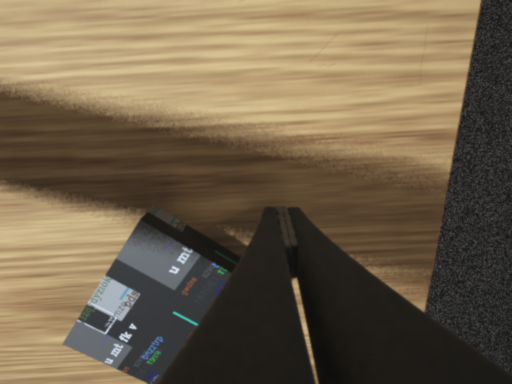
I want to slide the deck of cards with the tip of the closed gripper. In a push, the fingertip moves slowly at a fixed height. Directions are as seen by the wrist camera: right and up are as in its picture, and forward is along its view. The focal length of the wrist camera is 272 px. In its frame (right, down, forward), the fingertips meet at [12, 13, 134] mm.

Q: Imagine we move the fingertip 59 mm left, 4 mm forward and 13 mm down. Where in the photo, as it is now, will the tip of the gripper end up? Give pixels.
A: [164, 243]

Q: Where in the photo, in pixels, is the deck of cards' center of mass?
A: [160, 304]

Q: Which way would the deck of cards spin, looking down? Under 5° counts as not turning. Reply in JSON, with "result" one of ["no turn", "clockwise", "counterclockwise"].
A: {"result": "counterclockwise"}
